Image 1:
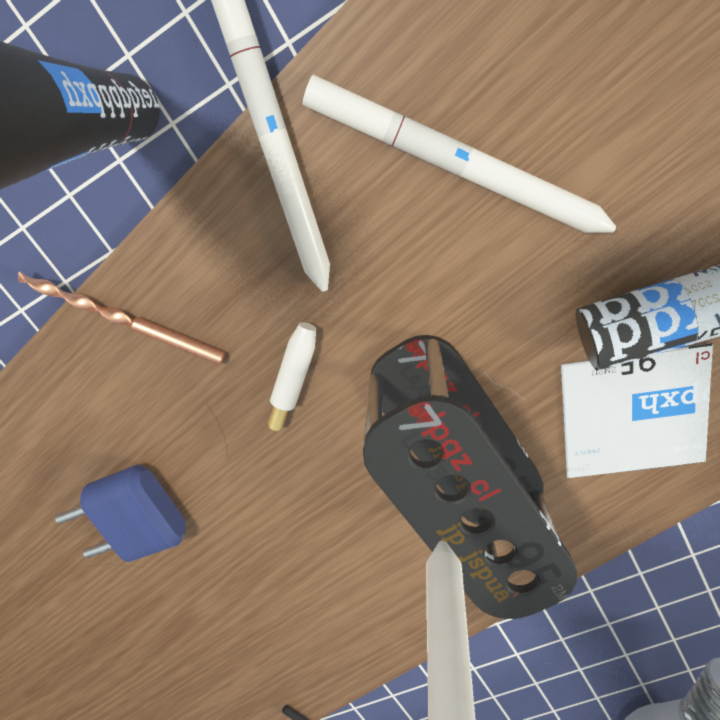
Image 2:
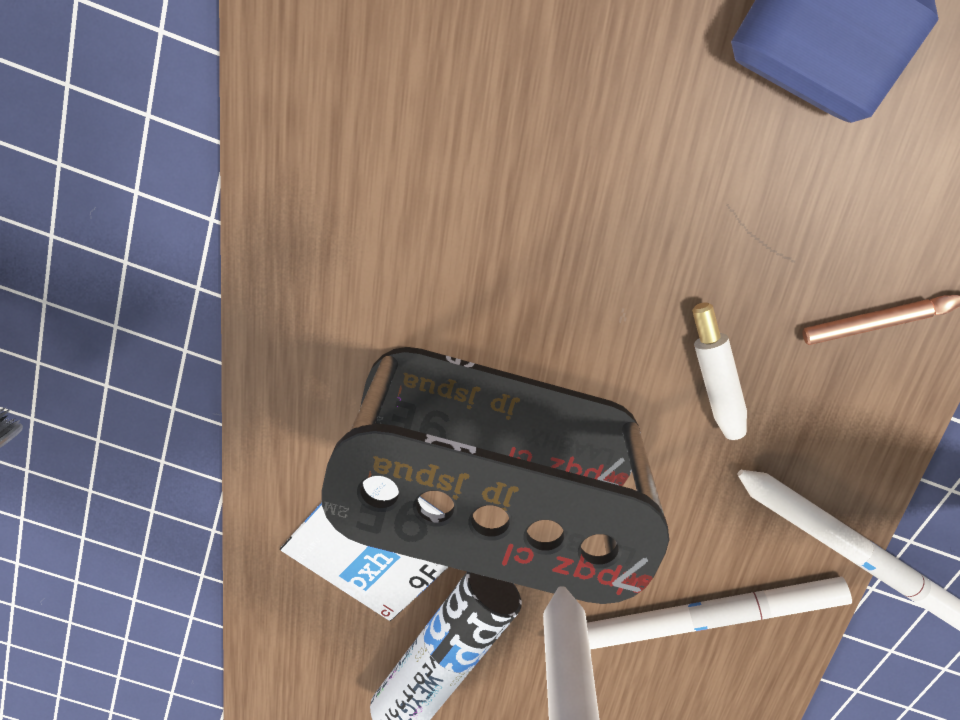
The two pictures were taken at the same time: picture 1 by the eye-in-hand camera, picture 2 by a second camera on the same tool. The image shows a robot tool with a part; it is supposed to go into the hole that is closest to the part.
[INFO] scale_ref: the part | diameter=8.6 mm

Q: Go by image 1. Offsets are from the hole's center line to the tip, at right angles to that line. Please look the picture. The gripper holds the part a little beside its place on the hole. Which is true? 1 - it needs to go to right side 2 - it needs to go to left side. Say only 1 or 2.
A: 1
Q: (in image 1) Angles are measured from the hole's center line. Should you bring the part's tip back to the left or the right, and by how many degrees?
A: The left, 2°
